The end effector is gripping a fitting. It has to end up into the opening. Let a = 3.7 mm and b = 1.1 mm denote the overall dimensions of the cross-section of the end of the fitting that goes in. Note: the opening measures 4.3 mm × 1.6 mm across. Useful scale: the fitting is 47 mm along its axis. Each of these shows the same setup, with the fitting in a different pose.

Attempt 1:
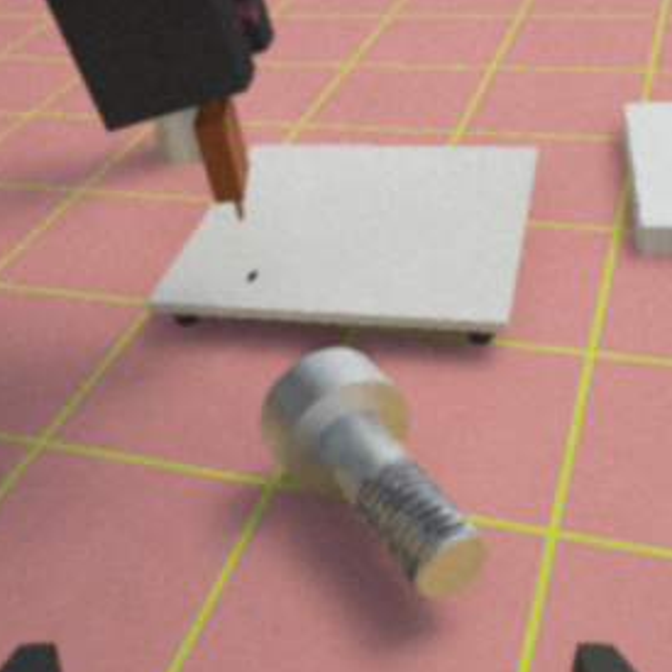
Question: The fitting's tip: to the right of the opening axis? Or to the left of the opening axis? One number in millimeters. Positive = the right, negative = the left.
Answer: 0
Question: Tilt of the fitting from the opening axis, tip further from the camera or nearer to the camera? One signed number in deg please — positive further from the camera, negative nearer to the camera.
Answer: 10.2
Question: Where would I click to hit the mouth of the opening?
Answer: (252, 276)

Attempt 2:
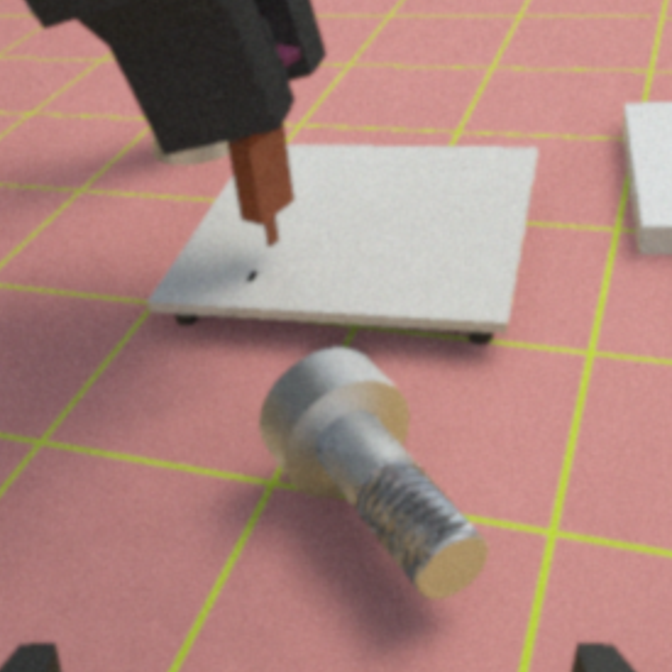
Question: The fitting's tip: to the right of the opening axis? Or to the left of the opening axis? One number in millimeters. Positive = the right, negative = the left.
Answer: 6
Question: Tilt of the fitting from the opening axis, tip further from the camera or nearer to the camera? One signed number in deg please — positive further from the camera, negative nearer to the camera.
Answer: 0.6
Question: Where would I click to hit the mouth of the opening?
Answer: (252, 276)
